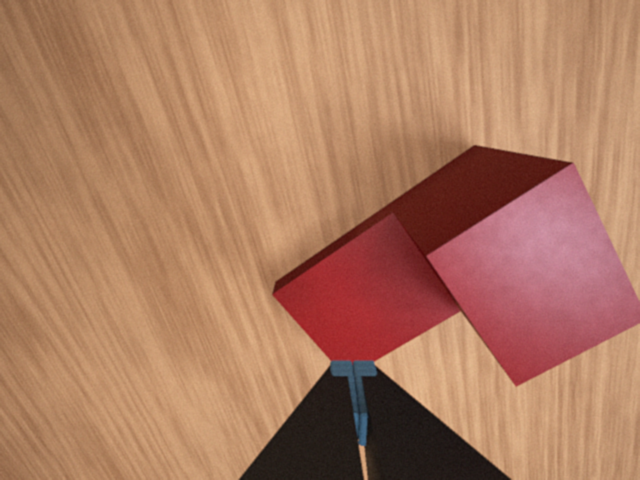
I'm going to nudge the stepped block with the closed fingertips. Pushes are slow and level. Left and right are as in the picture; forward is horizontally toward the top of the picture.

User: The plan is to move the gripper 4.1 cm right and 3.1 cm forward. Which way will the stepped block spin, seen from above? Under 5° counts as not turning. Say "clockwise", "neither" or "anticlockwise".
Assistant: neither
